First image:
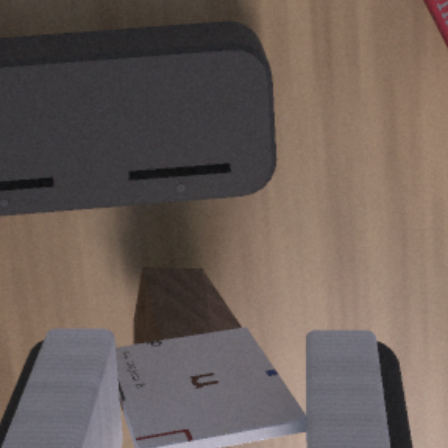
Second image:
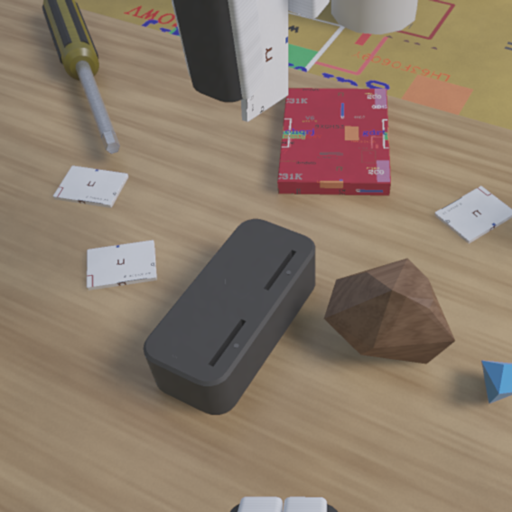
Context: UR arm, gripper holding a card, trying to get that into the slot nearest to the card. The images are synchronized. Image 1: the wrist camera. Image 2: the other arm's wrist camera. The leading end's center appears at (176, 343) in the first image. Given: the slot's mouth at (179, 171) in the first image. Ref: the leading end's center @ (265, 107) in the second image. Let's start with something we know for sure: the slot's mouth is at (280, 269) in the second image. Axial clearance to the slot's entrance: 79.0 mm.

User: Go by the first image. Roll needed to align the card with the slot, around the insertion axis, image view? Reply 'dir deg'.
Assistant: ccw 2

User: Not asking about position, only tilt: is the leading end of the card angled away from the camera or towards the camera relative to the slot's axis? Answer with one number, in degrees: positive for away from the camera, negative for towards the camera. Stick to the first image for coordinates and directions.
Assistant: 5

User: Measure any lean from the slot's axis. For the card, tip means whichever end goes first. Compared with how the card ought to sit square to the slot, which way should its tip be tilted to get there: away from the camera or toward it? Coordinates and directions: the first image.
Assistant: Toward it

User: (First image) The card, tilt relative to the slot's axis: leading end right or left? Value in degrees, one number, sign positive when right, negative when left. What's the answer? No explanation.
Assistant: -11

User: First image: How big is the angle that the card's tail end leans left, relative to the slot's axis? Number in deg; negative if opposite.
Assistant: -11
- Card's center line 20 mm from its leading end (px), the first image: (205, 399)
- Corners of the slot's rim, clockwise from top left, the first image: (127, 171), (230, 163), (230, 172), (128, 180)
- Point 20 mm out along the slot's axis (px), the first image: (181, 204)
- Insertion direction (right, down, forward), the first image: [-0.07, -0.29, 0.96]
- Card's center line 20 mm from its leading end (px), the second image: (264, 40)
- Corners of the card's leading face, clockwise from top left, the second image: (241, 120), (282, 93), (288, 95), (247, 122)
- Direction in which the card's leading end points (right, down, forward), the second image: [-0.01, 0.72, 0.69]
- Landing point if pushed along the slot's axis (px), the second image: (277, 272)
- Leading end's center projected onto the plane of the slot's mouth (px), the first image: (171, 172)
